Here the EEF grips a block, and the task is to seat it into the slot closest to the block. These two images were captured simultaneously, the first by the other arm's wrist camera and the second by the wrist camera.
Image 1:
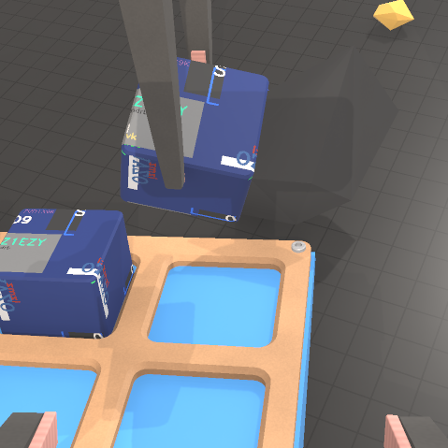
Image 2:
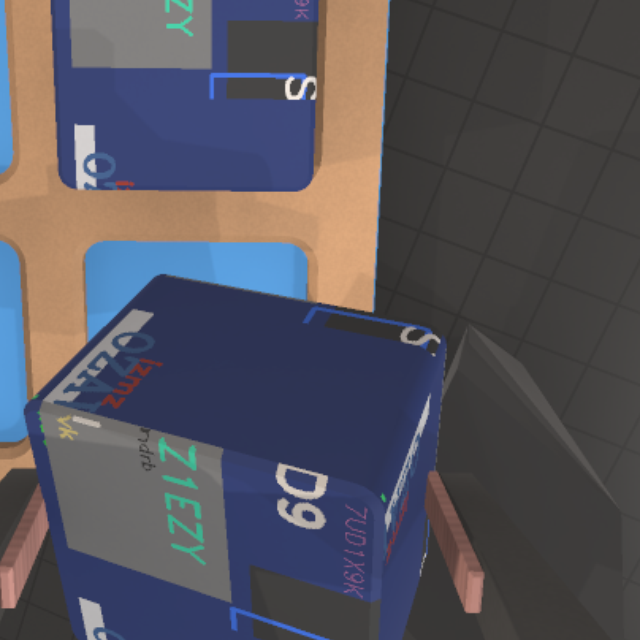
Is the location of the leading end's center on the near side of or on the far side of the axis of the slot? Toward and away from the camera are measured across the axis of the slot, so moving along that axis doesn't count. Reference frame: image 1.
far side
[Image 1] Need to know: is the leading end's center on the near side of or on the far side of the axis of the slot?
far side
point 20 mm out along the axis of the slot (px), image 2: (189, 386)
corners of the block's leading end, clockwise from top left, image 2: (156, 274), (442, 327), (422, 554), (179, 484)
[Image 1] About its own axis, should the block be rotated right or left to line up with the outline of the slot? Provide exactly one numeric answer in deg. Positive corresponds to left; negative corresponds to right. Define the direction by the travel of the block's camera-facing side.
0
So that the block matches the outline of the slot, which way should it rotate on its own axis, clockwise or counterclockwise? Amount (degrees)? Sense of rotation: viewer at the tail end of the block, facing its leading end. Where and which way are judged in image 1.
0°
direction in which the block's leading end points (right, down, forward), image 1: [-0.13, 0.48, 0.87]
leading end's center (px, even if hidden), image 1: (189, 163)
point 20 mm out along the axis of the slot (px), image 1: (211, 260)
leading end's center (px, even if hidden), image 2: (292, 417)
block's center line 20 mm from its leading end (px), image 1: (194, 134)
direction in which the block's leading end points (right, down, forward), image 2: [0.39, -0.46, 0.79]
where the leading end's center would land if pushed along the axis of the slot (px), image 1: (202, 267)
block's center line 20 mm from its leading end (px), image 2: (242, 504)
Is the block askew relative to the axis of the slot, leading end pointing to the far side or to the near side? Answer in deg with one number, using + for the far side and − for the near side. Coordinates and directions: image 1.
27
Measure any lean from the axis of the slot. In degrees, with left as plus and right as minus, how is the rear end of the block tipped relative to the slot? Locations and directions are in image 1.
-9°
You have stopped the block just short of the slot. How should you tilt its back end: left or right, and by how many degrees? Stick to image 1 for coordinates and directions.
Left, 9°
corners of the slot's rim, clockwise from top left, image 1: (169, 256), (282, 260), (270, 344), (143, 337)
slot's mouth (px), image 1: (216, 297)
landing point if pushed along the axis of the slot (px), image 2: (279, 314)
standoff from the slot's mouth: 53.9 mm
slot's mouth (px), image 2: (195, 352)
